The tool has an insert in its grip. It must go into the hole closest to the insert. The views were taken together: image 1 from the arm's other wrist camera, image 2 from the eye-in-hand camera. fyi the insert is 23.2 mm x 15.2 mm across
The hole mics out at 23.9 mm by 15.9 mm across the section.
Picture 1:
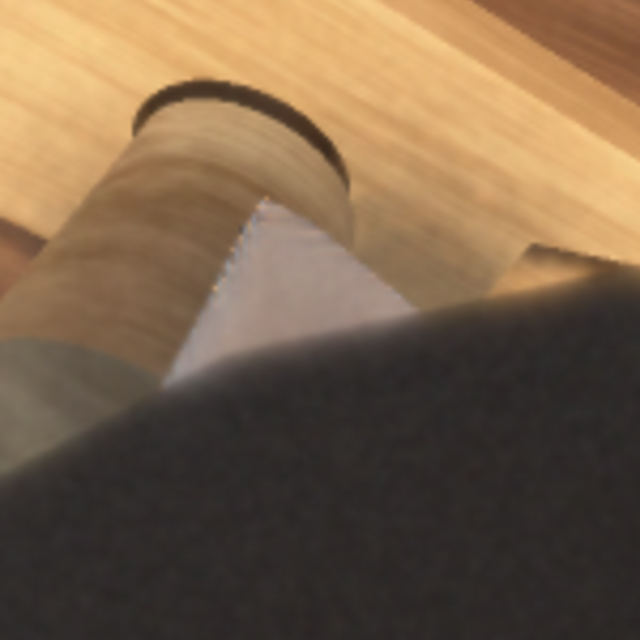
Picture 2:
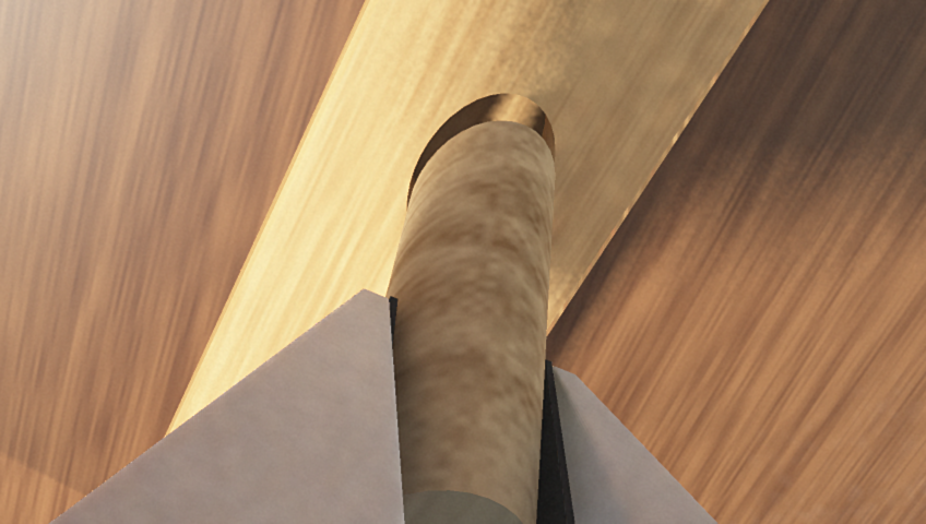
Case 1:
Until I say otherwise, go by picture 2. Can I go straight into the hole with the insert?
Not yet. Tilt the insert's back end 7° right and 11° to the near side, pivoting on its tip. Then push it straight in.
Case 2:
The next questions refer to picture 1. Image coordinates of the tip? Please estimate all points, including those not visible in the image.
(246, 190)
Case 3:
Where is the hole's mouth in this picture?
(242, 165)
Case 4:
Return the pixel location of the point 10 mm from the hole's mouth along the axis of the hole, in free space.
(245, 212)
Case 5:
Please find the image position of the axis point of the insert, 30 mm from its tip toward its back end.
(180, 332)
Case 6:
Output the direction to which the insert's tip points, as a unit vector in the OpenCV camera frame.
[0.19, -0.36, 0.91]
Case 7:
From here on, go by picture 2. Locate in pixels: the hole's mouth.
(479, 182)
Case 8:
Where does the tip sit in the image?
(479, 201)
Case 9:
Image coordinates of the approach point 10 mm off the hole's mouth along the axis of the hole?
(481, 218)
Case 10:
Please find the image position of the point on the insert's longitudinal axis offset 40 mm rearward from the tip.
(435, 483)
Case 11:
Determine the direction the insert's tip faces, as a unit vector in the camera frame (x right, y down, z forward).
[0.11, -0.64, 0.76]
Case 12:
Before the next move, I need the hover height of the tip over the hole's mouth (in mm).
5.8 mm
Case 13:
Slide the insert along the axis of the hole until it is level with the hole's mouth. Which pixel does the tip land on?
(478, 181)
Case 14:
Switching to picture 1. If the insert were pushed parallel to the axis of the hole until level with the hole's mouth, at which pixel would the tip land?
(244, 164)
